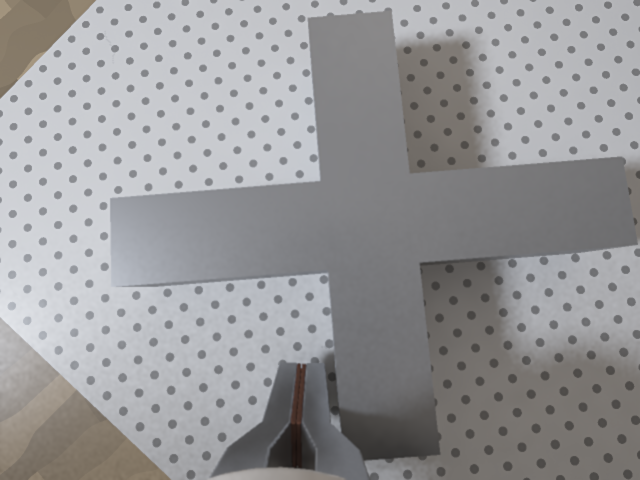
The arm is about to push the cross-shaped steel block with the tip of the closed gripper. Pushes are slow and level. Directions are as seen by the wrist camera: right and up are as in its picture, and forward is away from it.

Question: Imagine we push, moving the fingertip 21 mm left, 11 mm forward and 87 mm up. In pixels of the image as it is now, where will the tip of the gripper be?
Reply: (246, 134)

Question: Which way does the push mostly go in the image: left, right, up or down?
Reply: up

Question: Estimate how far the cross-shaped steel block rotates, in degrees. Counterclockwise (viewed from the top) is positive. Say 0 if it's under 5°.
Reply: -36
